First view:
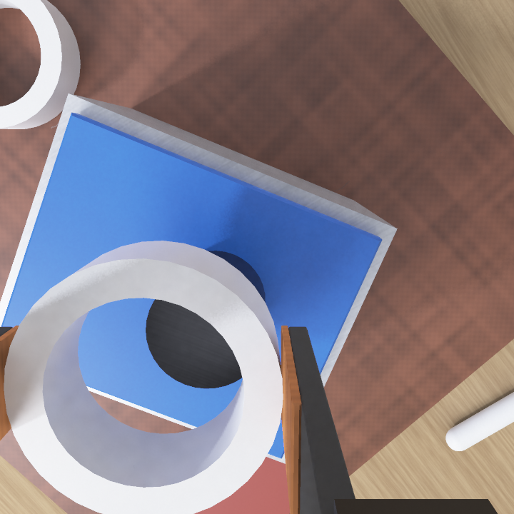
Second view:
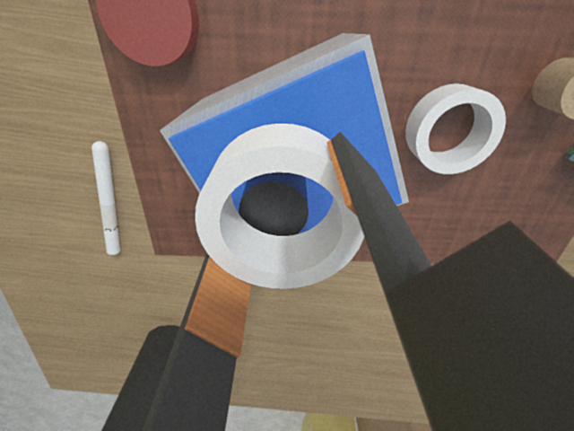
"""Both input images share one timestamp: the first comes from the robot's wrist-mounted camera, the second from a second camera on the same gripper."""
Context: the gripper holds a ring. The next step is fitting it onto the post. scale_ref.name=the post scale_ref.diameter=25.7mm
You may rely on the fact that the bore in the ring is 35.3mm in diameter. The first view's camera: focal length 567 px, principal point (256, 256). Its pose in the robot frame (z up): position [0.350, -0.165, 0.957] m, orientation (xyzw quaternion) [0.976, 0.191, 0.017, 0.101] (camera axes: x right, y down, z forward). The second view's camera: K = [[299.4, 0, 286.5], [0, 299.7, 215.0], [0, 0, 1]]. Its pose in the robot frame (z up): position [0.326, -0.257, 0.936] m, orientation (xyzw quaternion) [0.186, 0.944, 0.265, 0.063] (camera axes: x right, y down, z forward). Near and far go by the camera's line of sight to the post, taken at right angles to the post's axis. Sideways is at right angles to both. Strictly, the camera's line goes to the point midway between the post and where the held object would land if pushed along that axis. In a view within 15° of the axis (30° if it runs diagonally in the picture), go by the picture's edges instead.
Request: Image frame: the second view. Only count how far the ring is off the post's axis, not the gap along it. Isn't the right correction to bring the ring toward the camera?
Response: No
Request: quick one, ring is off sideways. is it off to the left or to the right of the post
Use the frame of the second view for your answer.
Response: to the right
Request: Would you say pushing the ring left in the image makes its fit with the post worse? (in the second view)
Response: No
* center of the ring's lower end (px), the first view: (162, 355)
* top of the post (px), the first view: (206, 332)
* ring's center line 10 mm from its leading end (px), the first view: (153, 374)
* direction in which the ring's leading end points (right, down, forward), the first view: [0.00, -0.18, 0.98]
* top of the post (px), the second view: (273, 213)
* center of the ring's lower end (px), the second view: (282, 195)
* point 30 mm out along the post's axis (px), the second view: (267, 268)
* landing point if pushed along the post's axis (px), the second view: (282, 191)
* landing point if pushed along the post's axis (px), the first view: (164, 350)
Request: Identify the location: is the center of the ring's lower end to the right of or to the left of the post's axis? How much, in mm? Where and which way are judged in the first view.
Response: 6.9 mm left
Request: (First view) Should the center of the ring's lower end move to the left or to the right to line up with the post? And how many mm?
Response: 6.9 mm right
